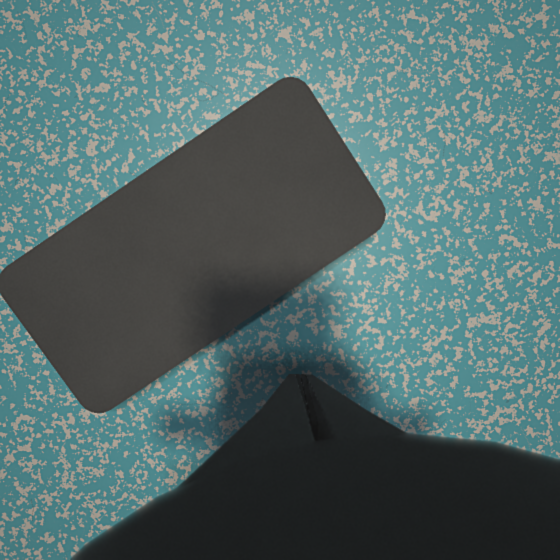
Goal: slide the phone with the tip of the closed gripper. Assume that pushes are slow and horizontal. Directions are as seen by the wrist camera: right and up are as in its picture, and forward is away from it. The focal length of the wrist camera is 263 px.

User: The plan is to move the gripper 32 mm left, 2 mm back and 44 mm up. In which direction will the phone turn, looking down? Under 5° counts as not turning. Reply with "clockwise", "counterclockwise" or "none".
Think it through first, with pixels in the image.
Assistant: The push goes from [299, 391] to [218, 282].
In the image, it goes mostly up.
The center of mass is at [195, 250].
The push's line passes through the center of mass.
Pushing up, through the center of mass, slides it with almost no turn.
Answer: none
